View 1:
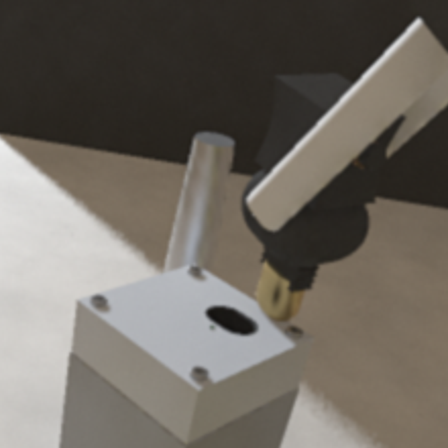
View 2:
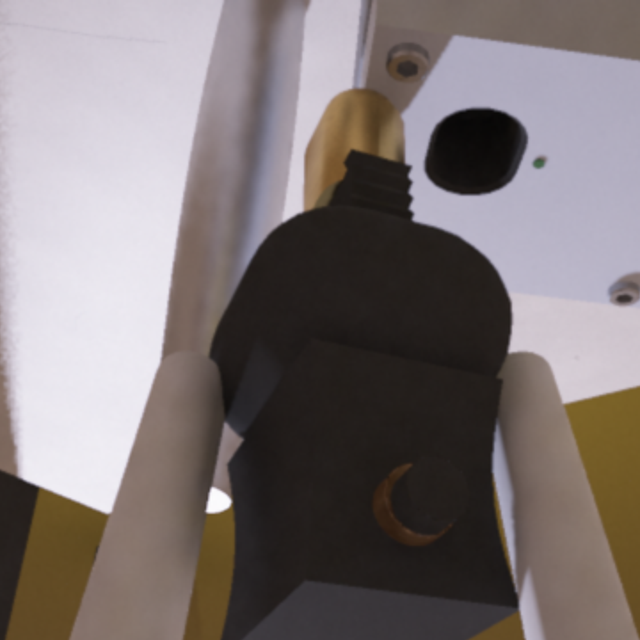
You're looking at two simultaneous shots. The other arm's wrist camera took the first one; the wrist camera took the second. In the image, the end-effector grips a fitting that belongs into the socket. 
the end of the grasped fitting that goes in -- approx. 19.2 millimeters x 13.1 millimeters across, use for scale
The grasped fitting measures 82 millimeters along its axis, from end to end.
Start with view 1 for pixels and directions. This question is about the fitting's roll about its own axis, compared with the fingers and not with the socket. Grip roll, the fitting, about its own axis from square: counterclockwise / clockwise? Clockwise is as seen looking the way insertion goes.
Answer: Clockwise
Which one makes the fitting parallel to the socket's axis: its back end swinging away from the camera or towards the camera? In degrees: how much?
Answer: Away, 5°
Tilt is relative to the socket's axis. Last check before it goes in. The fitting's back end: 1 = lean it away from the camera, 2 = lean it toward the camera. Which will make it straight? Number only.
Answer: 1
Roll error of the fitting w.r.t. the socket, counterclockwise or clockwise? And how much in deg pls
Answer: Clockwise, 16°
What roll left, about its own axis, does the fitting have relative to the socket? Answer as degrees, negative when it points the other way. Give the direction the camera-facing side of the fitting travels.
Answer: +16
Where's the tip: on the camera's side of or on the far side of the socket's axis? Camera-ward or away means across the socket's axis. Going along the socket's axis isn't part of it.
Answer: Far side
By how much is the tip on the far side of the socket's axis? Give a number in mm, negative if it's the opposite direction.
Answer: +14
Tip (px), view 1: (275, 309)
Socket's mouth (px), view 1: (231, 320)
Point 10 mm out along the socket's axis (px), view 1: (237, 296)
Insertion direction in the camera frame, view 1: [-0.15, 0.81, 0.56]
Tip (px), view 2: (353, 124)
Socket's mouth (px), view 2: (474, 154)
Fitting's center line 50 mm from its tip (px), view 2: (354, 405)
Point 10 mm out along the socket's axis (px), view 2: (473, 204)
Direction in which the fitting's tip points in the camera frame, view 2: [0.00, -0.88, 0.48]
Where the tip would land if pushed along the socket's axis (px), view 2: (354, 120)
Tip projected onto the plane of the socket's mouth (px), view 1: (274, 311)
